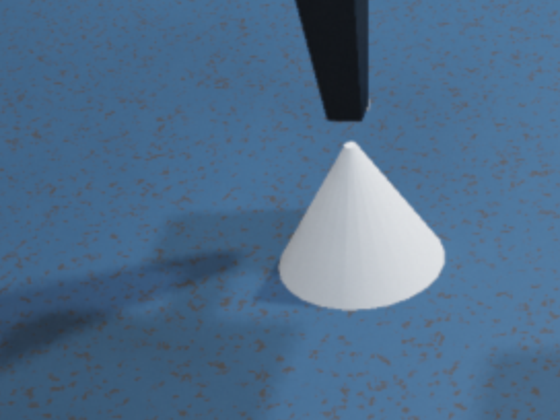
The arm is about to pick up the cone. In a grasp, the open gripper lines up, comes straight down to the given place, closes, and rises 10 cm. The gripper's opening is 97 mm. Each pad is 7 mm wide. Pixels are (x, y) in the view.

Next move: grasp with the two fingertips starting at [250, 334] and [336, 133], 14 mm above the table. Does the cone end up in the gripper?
No.
